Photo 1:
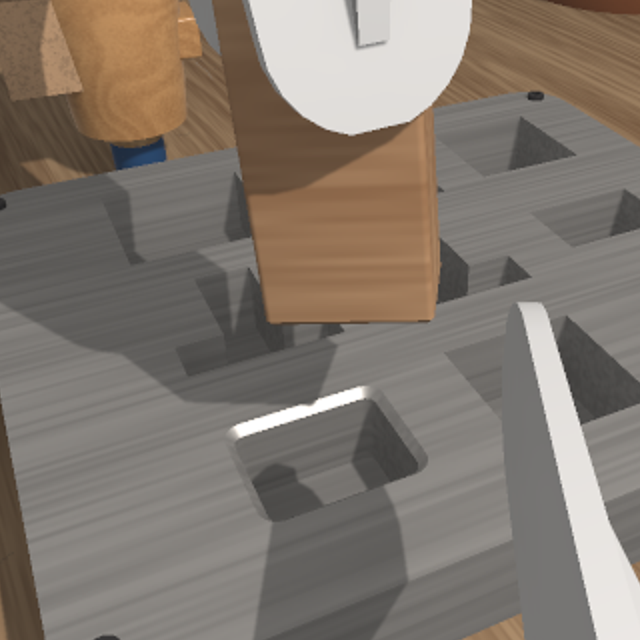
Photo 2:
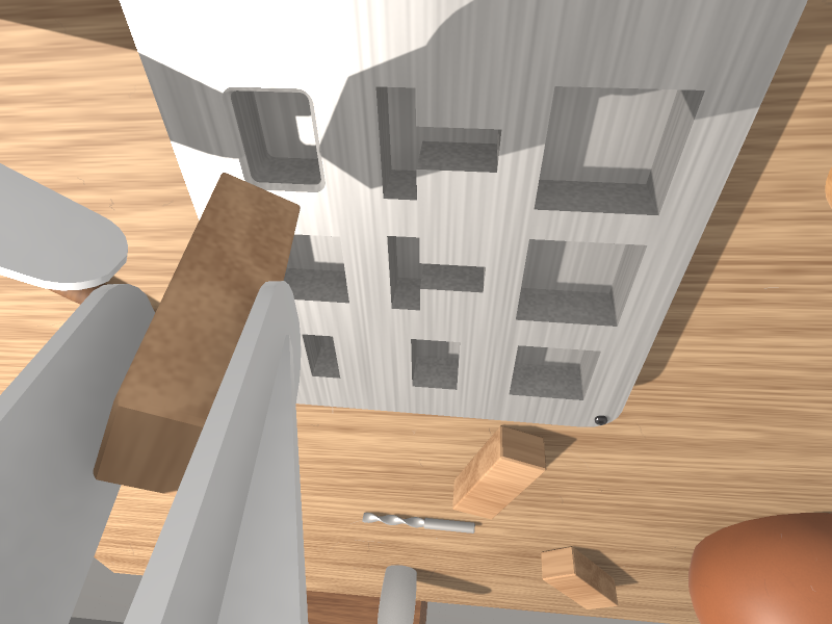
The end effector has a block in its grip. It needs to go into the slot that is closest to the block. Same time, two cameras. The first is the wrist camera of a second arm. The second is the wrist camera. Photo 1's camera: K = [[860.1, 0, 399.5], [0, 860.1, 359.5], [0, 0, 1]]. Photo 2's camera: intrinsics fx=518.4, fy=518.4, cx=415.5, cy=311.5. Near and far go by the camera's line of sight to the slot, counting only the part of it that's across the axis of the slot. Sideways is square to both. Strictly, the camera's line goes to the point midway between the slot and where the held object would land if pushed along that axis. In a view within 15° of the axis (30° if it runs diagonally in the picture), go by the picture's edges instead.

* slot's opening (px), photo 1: [324, 448]
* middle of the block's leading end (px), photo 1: [357, 296]
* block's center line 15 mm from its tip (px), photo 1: [345, 177]
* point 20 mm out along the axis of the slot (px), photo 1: [315, 330]
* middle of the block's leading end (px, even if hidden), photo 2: [247, 225]
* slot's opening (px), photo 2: [276, 143]
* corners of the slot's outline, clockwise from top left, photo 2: [226, 92], [306, 95], [320, 188], [250, 184]
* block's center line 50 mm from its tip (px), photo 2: [167, 453]
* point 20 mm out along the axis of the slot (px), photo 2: [245, 191]
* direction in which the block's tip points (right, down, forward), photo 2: [-0.03, -0.69, 0.72]
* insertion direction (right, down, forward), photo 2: [0.11, -0.69, 0.71]
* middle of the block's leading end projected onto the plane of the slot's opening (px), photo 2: [281, 167]
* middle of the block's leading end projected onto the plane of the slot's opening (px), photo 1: [363, 434]

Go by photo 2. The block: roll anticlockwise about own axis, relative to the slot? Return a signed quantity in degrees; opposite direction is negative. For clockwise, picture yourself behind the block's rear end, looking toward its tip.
-31

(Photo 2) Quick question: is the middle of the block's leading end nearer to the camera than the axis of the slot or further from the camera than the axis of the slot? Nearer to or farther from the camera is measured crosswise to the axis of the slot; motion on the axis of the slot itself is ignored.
further

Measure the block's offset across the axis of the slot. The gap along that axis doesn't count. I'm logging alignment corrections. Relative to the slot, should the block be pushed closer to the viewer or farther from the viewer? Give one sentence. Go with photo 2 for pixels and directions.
It should be pushed closer to the viewer.

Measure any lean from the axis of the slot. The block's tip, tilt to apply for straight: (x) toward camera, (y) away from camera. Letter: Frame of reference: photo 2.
x

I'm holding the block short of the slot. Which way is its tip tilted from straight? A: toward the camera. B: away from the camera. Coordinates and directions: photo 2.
B

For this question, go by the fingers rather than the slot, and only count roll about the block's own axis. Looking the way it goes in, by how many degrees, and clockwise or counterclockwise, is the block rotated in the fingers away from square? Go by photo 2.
It's rotated 31° clockwise away from square.

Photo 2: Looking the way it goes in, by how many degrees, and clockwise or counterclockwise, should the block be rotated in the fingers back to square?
It should be rotated 31° counterclockwise back to square.

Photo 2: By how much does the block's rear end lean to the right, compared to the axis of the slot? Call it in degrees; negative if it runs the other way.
+6

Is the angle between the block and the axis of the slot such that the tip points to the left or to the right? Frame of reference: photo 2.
left
